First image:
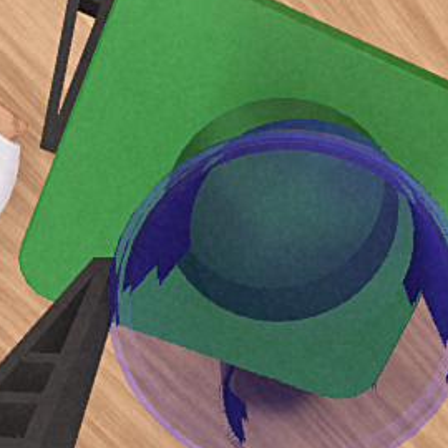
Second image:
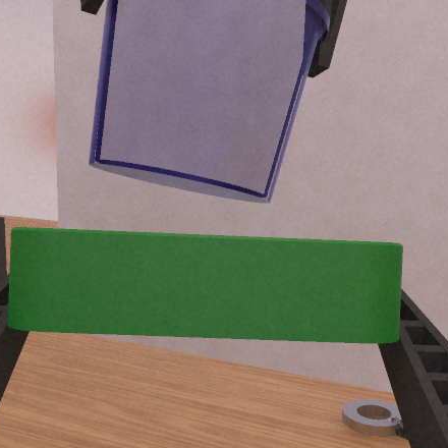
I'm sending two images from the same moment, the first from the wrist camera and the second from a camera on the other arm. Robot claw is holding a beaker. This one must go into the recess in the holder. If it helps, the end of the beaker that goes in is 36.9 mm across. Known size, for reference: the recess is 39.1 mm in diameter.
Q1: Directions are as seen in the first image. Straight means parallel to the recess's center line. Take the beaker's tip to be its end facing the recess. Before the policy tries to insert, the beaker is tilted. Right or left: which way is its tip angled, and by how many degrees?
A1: Right, 7 degrees
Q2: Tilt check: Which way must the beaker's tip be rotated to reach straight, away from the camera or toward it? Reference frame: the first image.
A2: The tip must be rotated 7° toward the camera.
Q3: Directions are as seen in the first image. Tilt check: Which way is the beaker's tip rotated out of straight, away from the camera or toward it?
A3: The tip is rotated 7° away from the camera.
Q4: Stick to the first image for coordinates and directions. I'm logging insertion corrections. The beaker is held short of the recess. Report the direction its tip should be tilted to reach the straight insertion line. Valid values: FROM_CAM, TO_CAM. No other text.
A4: TO_CAM
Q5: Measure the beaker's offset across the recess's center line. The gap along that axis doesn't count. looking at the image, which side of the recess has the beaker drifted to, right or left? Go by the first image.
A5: right
